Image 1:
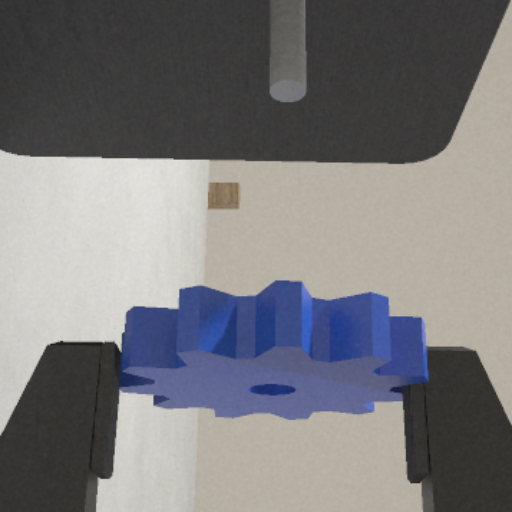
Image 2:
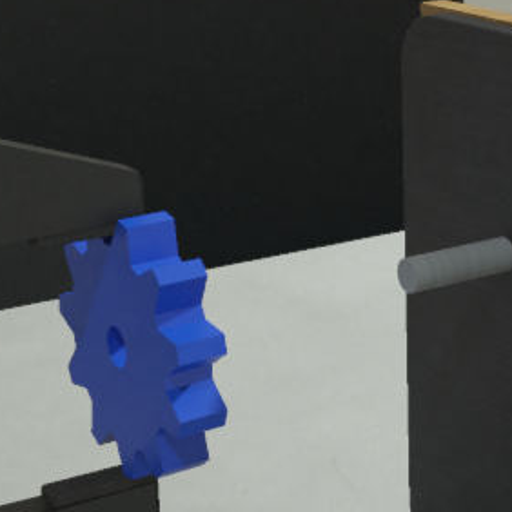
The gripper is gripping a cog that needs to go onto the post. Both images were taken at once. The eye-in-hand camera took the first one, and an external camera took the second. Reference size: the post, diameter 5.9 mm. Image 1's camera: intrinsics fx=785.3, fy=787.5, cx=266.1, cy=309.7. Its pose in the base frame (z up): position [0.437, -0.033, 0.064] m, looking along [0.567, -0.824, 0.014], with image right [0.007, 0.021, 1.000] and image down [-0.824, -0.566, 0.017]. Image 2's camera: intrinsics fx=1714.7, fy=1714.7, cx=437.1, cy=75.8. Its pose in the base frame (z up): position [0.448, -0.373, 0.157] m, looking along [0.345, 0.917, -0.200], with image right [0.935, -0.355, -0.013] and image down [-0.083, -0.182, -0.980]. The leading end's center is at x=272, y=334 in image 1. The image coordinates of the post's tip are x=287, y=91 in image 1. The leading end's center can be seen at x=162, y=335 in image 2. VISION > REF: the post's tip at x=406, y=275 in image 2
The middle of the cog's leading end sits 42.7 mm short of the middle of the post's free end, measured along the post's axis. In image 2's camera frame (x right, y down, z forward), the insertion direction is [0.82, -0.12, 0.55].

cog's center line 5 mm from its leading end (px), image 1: x=272, y=370
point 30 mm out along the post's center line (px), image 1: x=287, y=261
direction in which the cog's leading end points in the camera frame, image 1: [0.01, -0.95, 0.33]
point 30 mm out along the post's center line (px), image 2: x=246, y=312
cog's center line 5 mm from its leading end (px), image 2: x=132, y=342
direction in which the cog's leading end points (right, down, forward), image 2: [0.81, -0.13, 0.58]
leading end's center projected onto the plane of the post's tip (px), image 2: x=394, y=282
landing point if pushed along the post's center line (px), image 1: x=275, y=76
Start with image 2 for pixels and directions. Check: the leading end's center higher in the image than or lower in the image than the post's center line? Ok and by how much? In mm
lower, 1 mm
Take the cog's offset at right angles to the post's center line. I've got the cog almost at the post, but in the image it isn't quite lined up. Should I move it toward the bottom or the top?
top
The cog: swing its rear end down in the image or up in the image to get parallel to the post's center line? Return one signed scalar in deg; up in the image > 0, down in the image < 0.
1
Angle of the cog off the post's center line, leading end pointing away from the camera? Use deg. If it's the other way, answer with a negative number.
2
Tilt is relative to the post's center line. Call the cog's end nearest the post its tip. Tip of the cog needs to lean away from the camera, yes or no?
No
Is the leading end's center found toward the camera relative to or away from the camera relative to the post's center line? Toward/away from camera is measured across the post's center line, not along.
away
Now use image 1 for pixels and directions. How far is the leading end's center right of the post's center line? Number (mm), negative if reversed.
-2
